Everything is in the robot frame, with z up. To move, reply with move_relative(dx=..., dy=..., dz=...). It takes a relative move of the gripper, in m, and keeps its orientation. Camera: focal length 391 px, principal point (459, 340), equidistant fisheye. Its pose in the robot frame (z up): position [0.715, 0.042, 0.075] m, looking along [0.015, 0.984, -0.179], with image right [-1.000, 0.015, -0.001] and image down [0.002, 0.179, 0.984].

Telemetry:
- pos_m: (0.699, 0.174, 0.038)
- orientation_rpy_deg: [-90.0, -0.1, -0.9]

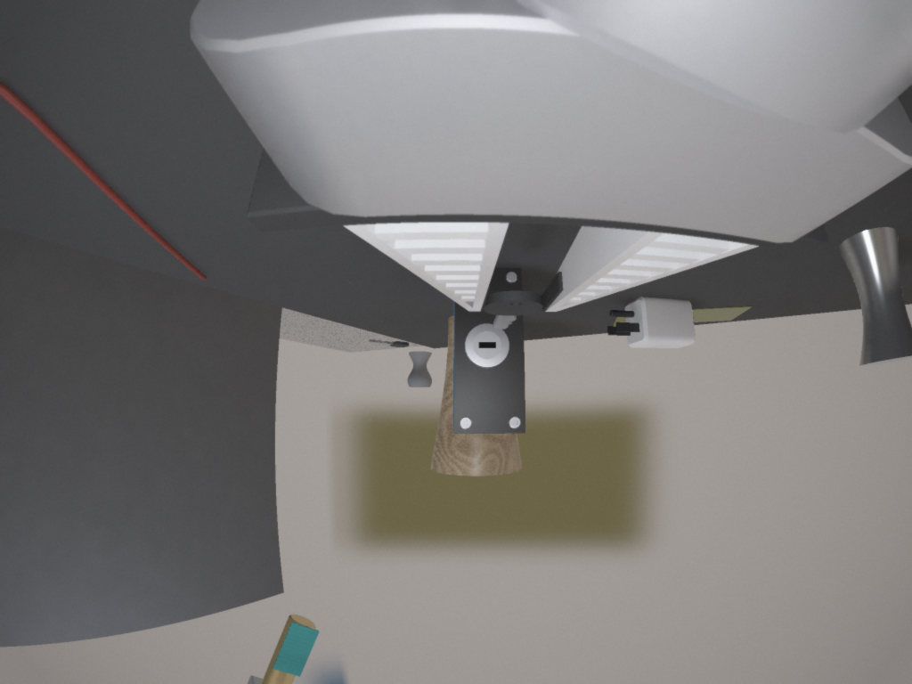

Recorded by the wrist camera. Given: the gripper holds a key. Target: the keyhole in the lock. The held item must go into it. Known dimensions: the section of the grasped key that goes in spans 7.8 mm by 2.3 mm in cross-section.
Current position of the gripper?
(0.699, 0.174, 0.038)
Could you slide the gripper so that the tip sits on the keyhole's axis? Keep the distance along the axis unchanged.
move_relative(dx=0.005, dy=0.000, dz=0.005)
